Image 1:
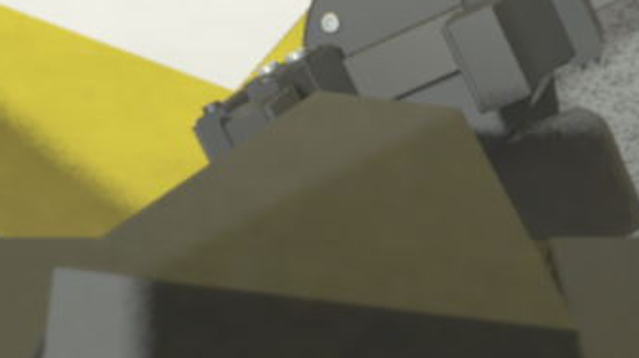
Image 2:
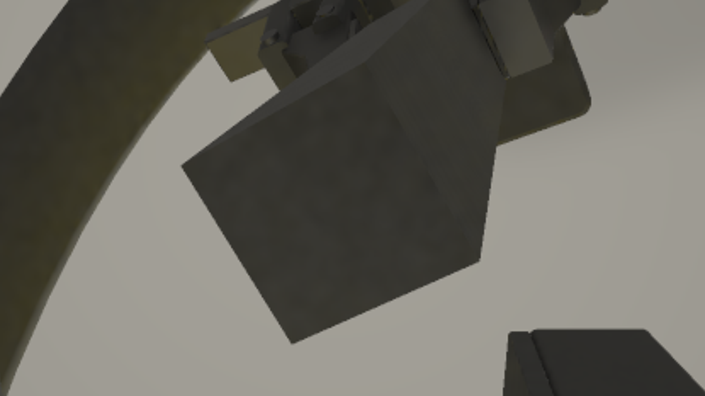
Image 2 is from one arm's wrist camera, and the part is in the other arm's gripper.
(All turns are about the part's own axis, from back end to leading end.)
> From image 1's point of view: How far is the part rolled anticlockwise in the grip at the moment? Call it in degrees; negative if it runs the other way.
-7
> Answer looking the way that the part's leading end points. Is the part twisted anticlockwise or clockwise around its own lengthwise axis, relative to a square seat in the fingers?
clockwise
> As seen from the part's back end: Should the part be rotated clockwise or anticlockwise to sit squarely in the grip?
anticlockwise
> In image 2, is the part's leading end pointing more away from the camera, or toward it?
toward
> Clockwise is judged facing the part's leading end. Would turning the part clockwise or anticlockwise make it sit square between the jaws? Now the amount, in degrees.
clockwise, 7°
